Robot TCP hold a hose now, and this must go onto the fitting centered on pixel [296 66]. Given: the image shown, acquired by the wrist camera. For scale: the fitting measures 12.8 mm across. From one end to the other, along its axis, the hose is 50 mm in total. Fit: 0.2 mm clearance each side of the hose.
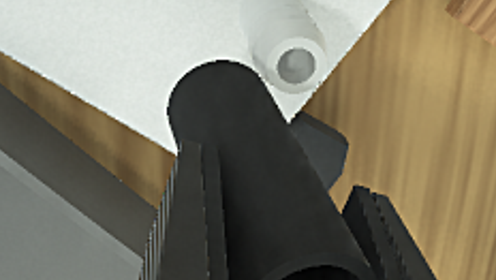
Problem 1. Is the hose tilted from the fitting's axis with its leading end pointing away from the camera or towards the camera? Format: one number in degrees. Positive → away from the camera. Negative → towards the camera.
-4
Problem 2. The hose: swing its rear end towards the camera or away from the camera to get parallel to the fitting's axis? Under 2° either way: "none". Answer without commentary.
Towards
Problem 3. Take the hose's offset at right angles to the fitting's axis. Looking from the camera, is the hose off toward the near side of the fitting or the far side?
Far side
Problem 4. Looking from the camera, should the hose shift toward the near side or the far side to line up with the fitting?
Near side
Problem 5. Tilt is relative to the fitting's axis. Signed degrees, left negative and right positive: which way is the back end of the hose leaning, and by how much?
+5°
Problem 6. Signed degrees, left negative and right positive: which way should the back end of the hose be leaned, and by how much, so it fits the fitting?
-5°
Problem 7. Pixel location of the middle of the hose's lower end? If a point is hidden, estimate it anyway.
(218, 106)
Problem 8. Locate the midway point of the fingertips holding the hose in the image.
(267, 214)
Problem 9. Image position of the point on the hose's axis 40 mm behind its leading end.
(286, 256)
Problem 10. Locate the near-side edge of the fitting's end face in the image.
(287, 39)
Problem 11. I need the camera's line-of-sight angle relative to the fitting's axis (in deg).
26°
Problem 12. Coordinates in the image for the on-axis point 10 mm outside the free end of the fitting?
(309, 91)
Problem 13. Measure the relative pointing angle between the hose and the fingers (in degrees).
11°
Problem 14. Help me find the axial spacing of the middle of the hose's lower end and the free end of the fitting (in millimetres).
2.3 mm
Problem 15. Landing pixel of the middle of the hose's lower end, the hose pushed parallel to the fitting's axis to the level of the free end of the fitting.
(216, 100)
